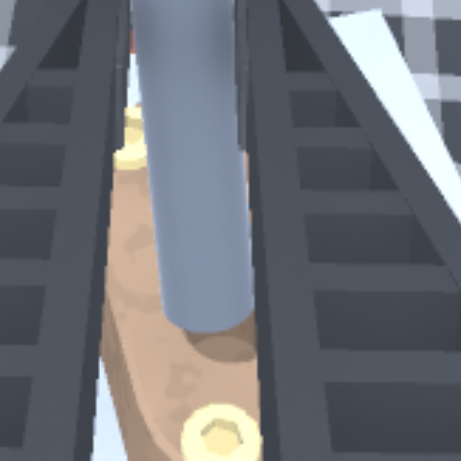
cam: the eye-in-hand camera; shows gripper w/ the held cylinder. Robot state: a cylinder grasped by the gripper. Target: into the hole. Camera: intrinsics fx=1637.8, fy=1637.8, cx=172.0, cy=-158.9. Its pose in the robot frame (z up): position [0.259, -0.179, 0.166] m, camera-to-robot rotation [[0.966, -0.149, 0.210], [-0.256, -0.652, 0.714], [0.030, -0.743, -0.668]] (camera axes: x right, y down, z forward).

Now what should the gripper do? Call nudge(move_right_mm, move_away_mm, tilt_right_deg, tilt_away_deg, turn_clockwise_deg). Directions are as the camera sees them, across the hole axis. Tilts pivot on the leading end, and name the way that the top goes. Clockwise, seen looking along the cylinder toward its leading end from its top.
nudge(1.9, 1.4, 8, -18, 0)
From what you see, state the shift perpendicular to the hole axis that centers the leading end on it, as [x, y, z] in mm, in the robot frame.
[2.3, 0.7, 0.0]
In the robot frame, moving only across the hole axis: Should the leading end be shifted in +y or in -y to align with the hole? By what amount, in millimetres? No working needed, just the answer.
0.7 mm +y
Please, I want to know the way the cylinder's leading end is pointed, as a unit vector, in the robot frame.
[0.03, -0.34, -0.94]
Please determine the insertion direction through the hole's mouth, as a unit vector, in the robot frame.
[0.00, 0.00, -1.00]
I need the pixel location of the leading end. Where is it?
[208, 301]
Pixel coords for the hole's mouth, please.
[229, 317]
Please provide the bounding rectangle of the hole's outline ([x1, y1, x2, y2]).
[183, 276, 276, 359]
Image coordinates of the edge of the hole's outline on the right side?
[276, 321]
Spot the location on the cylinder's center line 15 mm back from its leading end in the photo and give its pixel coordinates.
[194, 151]
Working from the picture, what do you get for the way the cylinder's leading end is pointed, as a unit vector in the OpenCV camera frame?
[0.08, 0.92, 0.39]
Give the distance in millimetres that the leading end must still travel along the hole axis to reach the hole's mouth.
4.3 mm
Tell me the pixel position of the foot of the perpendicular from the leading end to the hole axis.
[232, 288]
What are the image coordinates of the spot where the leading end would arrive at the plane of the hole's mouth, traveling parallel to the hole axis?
[206, 329]
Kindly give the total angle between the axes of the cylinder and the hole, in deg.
19.9
